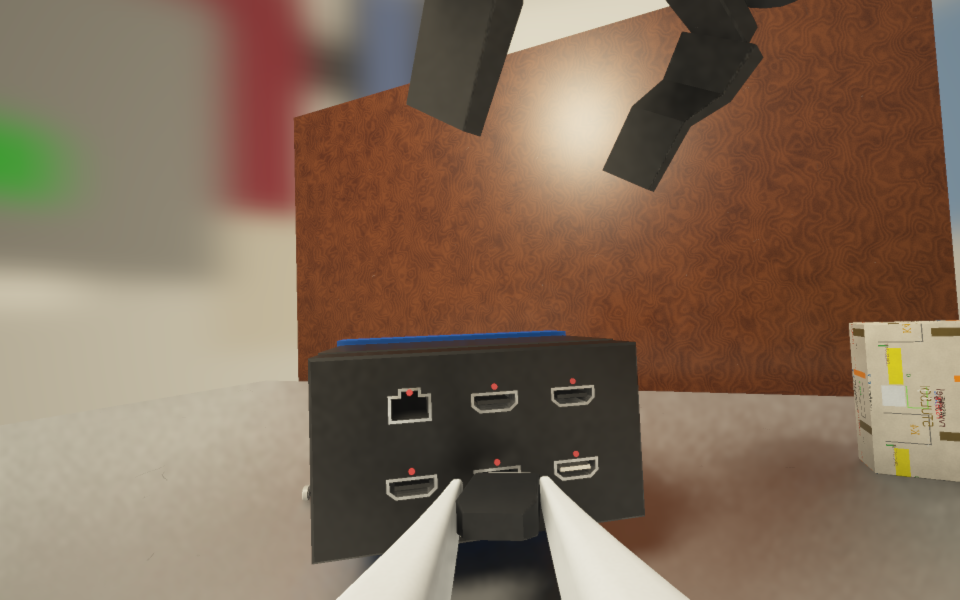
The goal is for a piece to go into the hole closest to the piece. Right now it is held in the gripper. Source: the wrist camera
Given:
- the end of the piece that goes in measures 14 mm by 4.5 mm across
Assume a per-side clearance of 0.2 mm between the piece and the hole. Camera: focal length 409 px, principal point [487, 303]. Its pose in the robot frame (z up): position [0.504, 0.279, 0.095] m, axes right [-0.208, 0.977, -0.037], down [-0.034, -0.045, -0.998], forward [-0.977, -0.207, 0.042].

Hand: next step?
Tilt the piece's back end 20° to the right and 6° toward the bottom of the picture, pivoting on its tip. Shift the piece 3.6 mm to the left. Then slide it straight in.
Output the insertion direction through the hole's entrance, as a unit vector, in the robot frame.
[-0.92, -0.40, 0.00]
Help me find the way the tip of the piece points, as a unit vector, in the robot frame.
[-0.99, -0.06, -0.11]
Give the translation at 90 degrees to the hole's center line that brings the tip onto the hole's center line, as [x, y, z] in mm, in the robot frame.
[1.4, -3.3, -0.2]
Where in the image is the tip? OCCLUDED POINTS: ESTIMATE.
[509, 479]
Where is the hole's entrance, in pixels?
[497, 477]
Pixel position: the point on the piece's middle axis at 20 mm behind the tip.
[502, 498]
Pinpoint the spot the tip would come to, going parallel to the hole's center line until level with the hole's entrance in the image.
[508, 476]
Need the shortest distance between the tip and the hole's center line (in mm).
3.6
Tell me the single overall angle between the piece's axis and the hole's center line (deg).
21
